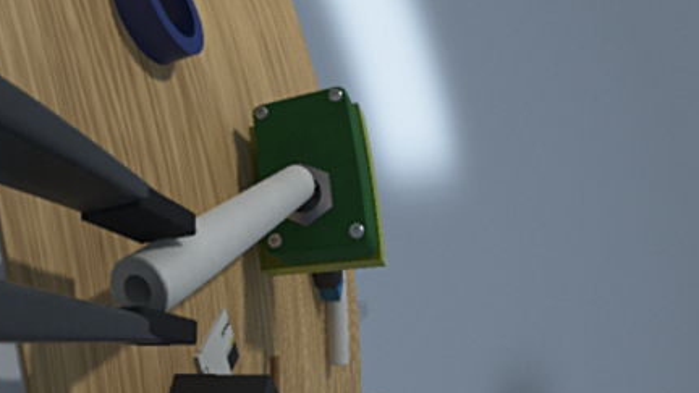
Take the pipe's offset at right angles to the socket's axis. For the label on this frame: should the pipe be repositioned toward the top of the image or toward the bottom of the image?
Bottom

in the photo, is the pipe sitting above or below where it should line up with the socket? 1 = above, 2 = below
1

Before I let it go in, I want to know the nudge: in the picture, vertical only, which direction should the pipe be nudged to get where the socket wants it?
Down

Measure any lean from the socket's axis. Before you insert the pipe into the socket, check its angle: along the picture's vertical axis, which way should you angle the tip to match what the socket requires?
Down

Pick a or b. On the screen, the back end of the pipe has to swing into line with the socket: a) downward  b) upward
b

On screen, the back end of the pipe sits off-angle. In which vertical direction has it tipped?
Down
